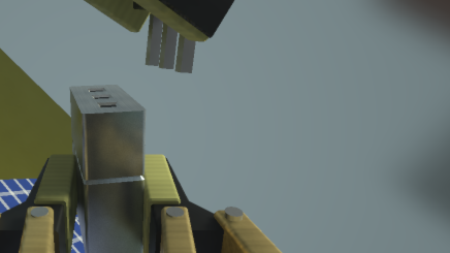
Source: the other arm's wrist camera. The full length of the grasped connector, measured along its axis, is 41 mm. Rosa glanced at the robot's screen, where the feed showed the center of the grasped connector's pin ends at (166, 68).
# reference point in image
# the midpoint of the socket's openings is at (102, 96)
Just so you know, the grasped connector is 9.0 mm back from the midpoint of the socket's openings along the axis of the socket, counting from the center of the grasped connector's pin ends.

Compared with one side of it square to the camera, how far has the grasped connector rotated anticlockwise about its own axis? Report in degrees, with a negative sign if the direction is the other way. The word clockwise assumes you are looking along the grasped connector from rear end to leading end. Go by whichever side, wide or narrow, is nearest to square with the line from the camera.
25
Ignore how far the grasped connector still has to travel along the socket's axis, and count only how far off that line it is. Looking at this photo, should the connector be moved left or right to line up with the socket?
It should be moved left.
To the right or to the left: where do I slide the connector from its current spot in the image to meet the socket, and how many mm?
To the left, 21 mm
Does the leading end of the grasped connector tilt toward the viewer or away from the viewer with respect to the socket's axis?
toward
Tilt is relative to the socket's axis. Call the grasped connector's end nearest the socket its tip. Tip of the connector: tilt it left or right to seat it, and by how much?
Right by 4°
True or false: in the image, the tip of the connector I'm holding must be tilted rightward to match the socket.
True
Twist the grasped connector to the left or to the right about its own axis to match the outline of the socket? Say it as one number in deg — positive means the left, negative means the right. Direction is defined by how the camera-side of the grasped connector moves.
5
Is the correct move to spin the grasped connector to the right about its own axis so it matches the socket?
no
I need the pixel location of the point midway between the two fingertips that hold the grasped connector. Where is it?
(177, 6)
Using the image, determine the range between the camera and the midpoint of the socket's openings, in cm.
12.1 cm
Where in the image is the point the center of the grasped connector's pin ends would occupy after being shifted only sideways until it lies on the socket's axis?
(101, 69)
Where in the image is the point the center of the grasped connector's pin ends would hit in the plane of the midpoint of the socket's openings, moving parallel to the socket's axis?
(165, 96)
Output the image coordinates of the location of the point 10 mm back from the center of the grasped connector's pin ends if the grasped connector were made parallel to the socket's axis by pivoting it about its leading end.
(167, 36)
